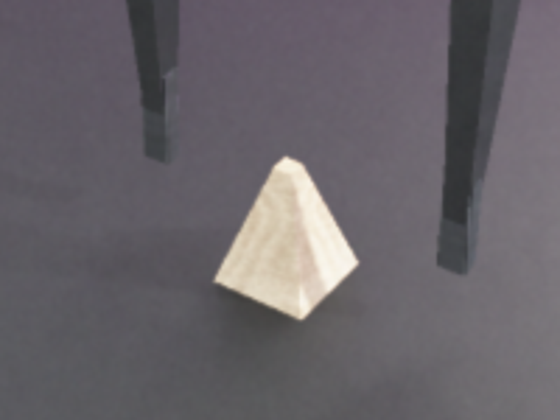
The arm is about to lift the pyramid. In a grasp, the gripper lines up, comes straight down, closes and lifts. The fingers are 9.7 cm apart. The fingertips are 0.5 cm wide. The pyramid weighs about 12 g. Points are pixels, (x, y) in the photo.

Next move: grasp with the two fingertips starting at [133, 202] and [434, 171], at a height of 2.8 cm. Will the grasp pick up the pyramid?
No.
